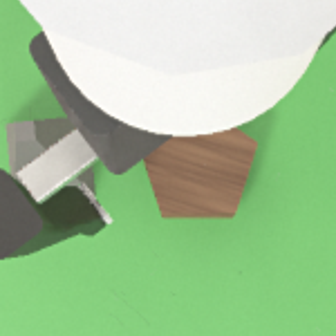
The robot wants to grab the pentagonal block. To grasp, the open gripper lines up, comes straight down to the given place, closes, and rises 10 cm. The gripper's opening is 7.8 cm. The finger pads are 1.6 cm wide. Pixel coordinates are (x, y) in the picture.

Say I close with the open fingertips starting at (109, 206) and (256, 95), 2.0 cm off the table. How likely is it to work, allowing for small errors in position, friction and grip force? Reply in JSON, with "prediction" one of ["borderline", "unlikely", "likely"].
{"prediction": "borderline"}
